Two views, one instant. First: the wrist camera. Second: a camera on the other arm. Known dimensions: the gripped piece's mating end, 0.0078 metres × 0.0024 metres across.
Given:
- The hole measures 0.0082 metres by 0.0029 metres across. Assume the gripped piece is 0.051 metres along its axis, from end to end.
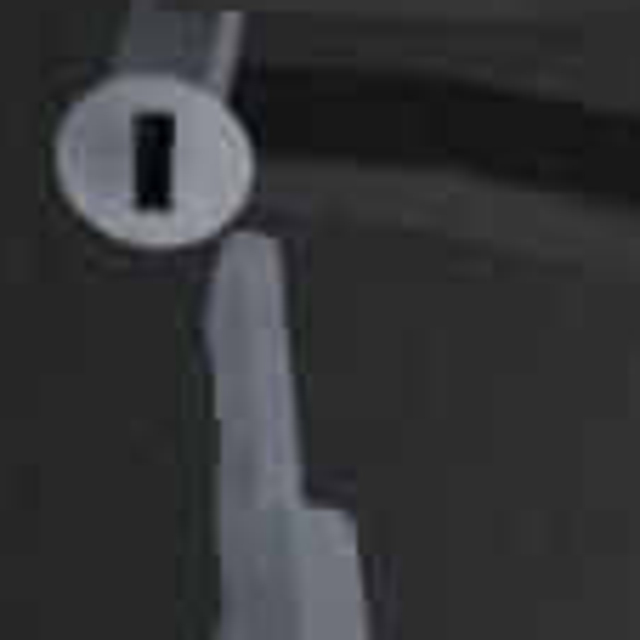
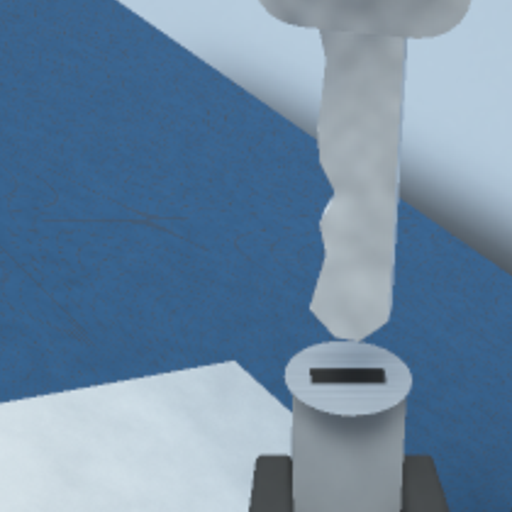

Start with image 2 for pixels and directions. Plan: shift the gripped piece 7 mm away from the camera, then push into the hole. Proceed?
No. Swing the gripped piece's rear end 8° away from the camera, pivoting on its tip. Roll it 15° counterclockwise, as seen from its rear end. Then make that move, and slide it straight in.
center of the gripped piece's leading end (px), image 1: (239, 257)
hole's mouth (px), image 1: (153, 162)
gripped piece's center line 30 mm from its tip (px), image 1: (260, 565)
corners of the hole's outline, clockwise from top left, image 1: (134, 109), (175, 112), (171, 214), (131, 210)
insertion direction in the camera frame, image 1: [0.15, -0.39, 0.91]
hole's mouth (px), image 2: (347, 376)
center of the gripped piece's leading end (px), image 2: (349, 331)
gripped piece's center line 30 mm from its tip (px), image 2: (359, 57)
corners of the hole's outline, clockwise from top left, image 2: (309, 368), (384, 368), (387, 384), (310, 384)
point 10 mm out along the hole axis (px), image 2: (350, 295)
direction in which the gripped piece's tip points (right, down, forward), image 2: [0.01, 0.89, 0.46]
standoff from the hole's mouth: 10 mm
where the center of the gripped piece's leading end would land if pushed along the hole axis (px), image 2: (347, 416)
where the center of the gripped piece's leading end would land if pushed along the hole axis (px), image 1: (253, 179)
